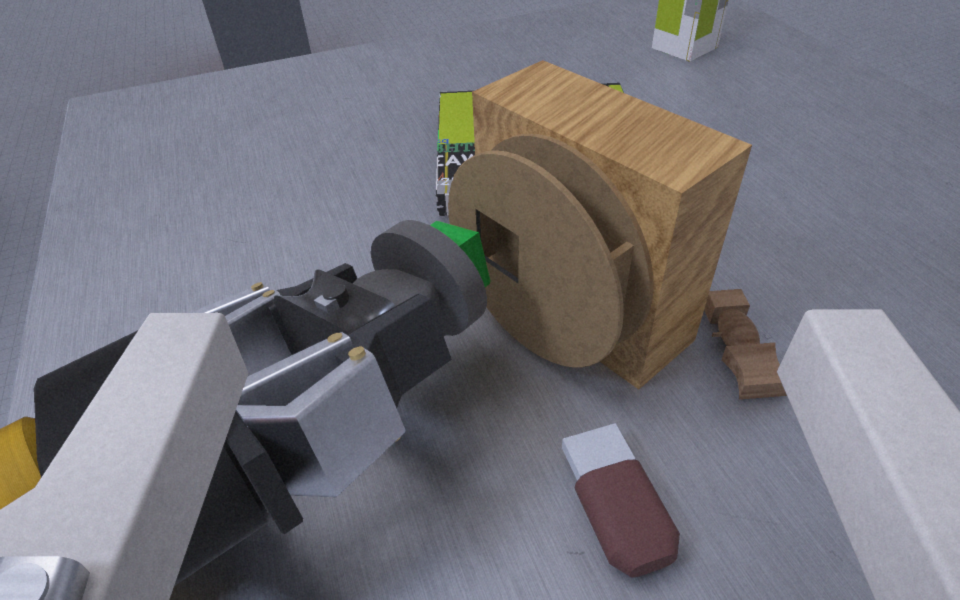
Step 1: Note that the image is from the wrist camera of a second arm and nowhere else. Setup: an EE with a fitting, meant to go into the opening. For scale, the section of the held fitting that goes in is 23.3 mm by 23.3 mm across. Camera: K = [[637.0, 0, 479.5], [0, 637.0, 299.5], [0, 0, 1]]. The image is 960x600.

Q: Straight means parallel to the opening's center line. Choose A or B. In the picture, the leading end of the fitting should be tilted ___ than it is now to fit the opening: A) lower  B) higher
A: A
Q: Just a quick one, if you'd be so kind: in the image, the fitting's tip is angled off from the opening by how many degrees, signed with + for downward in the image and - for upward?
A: -4°
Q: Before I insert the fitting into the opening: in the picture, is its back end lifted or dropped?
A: Dropped
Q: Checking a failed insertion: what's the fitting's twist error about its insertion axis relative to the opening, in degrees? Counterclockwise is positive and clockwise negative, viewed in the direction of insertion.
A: 13°
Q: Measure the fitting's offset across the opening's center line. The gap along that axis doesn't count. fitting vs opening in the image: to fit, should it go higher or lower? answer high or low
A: low
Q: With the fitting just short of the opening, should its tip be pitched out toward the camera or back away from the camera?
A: Out toward the camera
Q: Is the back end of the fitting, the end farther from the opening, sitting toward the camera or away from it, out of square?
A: Toward the camera
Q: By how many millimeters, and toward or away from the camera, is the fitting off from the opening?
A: 6 mm away from the camera.
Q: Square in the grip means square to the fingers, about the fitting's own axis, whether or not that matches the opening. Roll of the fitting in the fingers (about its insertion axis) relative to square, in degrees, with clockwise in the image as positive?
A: 9°
